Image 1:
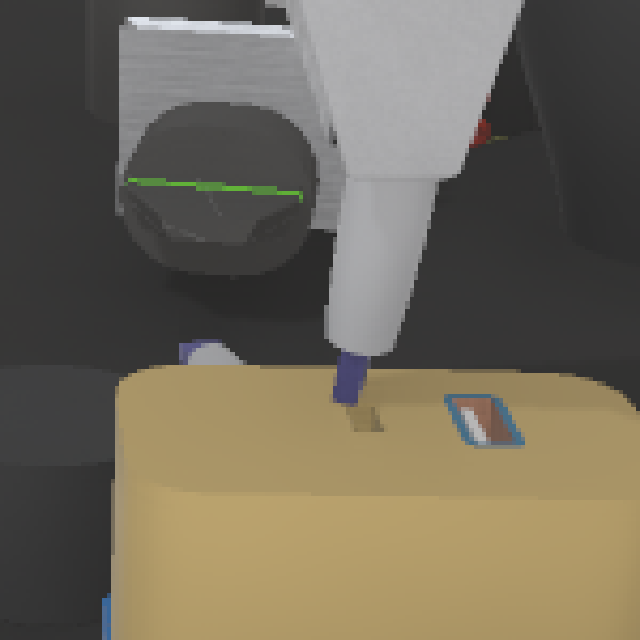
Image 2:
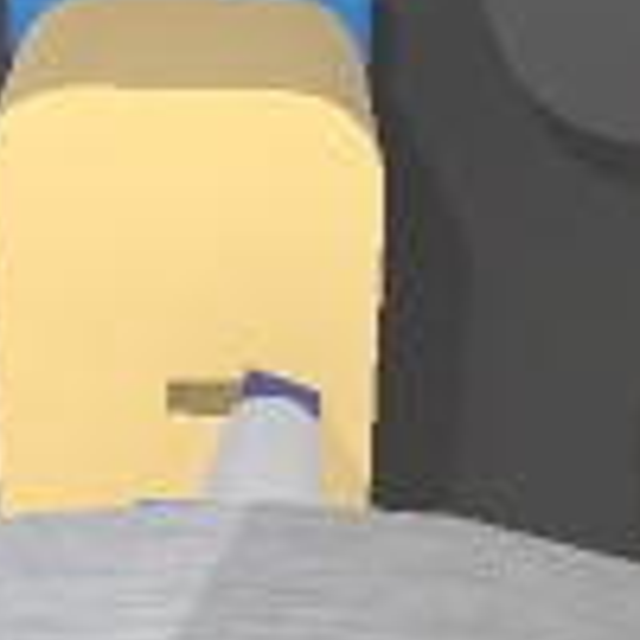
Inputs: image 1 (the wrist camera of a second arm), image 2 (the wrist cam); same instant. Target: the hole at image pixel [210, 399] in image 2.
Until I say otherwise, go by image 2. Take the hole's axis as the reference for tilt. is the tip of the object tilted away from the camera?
no
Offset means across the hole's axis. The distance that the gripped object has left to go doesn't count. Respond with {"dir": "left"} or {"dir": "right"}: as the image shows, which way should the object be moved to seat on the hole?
{"dir": "left"}
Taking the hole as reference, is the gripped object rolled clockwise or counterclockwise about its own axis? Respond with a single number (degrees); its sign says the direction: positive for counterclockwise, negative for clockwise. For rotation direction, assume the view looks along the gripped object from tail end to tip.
-18
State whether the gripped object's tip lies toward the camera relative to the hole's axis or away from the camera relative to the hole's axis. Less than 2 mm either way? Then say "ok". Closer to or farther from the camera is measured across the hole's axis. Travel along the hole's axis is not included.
ok
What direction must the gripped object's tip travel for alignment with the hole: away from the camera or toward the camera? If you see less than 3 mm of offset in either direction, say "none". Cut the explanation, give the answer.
none
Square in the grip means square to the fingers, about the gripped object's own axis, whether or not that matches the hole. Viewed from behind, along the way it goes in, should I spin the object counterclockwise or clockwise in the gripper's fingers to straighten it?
counterclockwise
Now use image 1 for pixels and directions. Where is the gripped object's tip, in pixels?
(348, 391)
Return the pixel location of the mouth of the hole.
(365, 417)
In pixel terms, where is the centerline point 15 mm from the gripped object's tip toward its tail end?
(371, 279)
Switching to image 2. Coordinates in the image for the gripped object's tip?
(279, 392)
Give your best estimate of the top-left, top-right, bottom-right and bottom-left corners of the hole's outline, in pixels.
(169, 382), (251, 383), (250, 416), (170, 415)
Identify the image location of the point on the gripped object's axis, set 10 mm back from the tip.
(269, 453)
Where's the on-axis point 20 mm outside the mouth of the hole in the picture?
(205, 508)
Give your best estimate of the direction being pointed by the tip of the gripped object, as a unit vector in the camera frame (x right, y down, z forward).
[0.09, -0.61, 0.79]
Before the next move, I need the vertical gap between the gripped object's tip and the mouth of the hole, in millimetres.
0.5 mm
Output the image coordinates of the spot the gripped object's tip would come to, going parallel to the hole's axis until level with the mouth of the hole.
(279, 389)
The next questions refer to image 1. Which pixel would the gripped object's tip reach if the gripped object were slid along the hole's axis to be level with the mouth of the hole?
(347, 395)
